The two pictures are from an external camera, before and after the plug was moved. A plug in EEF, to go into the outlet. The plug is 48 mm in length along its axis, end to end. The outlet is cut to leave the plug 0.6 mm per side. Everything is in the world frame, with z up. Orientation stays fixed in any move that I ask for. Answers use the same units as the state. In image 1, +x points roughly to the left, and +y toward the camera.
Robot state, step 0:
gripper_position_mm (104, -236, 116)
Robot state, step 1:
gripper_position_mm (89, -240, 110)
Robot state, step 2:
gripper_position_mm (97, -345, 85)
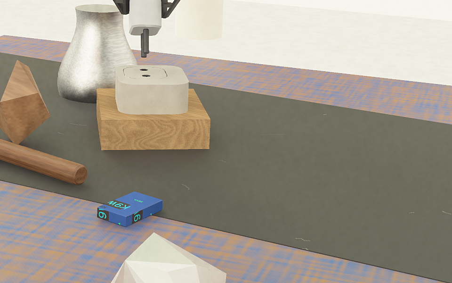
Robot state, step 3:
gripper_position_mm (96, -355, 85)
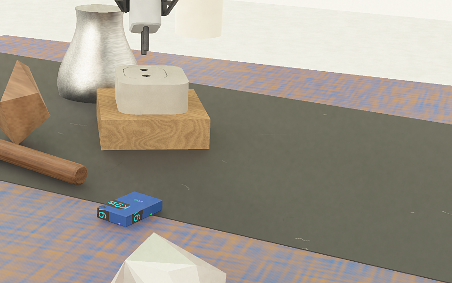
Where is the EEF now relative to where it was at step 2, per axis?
(-1, -10, 0)
